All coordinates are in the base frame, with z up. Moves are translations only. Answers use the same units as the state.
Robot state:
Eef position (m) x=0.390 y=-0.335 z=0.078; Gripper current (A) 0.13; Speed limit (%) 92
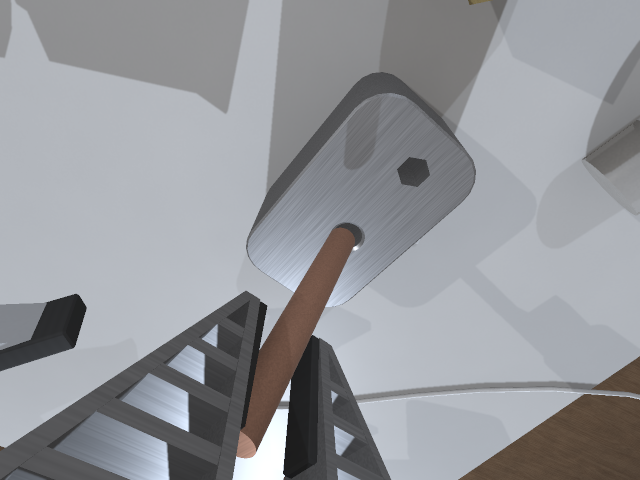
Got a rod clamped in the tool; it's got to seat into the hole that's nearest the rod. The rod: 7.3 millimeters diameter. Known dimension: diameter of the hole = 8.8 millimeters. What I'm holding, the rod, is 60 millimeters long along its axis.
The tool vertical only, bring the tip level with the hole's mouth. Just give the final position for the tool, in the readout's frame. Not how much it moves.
x=0.390 y=-0.335 z=0.069
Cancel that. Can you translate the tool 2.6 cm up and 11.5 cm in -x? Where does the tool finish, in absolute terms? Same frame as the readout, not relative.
x=0.275 y=-0.335 z=0.104
